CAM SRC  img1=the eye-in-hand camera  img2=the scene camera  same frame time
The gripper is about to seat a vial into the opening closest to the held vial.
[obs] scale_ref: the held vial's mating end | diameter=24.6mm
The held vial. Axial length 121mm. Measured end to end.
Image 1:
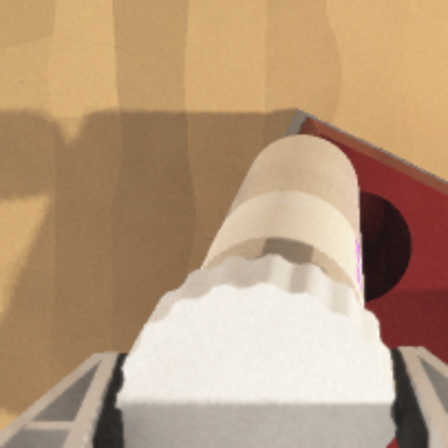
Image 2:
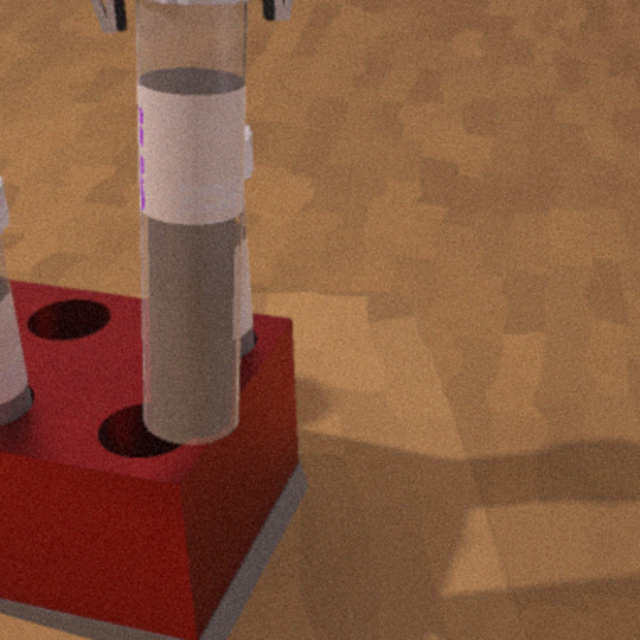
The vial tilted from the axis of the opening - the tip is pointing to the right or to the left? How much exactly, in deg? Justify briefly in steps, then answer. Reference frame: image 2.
Tip at (191, 422)
50 mm back along its center line: (191, 244)
If it were straight, that would be at (173, 251)
The difference has a component of 18.6 px to the right
At about 4.16 px/mm, that's 18.6 / 4.16 = 4.5 mm
Its rear end leans asin(4.5 / 50) = 5° that way, so its tip points to the left
Answer: Left, 5°

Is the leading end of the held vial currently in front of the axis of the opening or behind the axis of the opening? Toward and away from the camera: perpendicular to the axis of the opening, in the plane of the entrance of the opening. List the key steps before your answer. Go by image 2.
Image 2: tip at (191, 422), opening at (146, 429)
Image 1: tip at (302, 189), opening at (354, 247)
Let g be the gap along the axis, d the offset away from image 2's camera, and s the offset to the right in image 2
s ≈ 12.3 mm
In image 2 it looks 0.3 mm out along the axis: 0.83 g + 0.56 d - 0.01 s = 0.3
In image 1 it looks -16.6 mm out along the axis: 0.22 g + 0.89 d - 0.4 s = -16.6
Solving: g = 11.2 mm, d = -15.9 mm
Answer: In front

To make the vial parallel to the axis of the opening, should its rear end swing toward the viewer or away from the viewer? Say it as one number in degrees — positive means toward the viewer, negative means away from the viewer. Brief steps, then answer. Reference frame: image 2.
Tip at (191, 422)
50 mm back along its center line: (191, 244)
If it were straight, that would be at (173, 251)
The difference has a component of 5.9 px away from the viewer
At about 1.83 px/mm, that's 5.9 / 1.83 = 3.2 mm
Its rear end leans asin(3.2 / 50) = 4° that way, so its tip points toward the viewer
Answer: 4
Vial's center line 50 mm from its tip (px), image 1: (289, 248)
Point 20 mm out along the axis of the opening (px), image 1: (363, 265)
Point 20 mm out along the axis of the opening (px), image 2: (138, 368)
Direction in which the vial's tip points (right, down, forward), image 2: [-0.05, 0.87, 0.48]
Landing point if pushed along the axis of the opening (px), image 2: (194, 457)
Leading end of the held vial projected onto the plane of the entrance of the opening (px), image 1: (300, 182)

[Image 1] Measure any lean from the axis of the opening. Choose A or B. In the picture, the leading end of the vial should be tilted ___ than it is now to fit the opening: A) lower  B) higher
A

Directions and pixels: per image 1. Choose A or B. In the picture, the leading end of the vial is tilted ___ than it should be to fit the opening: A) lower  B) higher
B
